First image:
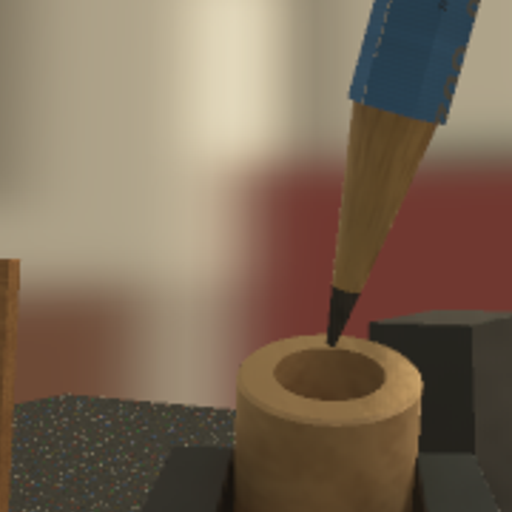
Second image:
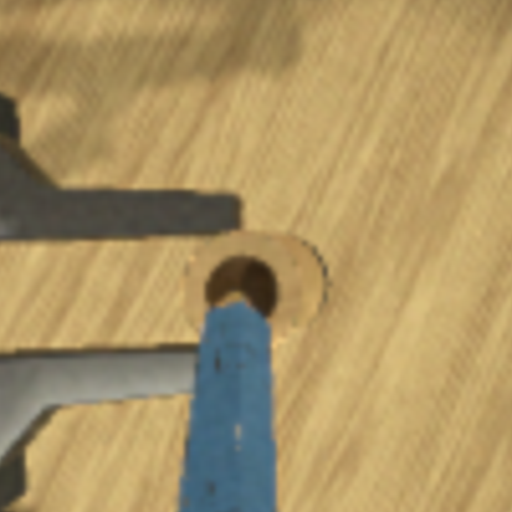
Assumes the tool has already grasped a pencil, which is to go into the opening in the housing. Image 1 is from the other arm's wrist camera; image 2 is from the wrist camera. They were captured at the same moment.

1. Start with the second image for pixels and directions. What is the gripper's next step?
Swing the pencil's tail end 7 degrees to the left and 12 degrees toward the top of the picture, pivoting on its leading end. Then guide it straight in.
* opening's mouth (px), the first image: (329, 372)
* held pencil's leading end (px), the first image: (330, 344)
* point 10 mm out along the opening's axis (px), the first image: (334, 275)
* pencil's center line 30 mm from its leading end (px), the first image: (414, 44)
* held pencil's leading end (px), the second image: (236, 292)
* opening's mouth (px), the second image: (242, 292)
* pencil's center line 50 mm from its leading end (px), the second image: (231, 400)
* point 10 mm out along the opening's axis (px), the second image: (233, 294)
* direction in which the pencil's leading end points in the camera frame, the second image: [-0.04, -0.16, 0.99]
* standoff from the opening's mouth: 3.1 mm
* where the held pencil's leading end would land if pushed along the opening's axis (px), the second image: (239, 291)
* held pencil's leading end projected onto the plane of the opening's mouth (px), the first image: (329, 374)

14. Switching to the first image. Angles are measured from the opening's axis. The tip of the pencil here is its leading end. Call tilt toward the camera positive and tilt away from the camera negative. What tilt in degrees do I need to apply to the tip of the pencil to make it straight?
-6°

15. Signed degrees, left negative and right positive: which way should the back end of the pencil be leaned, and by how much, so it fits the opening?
-12°

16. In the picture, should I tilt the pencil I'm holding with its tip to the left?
No
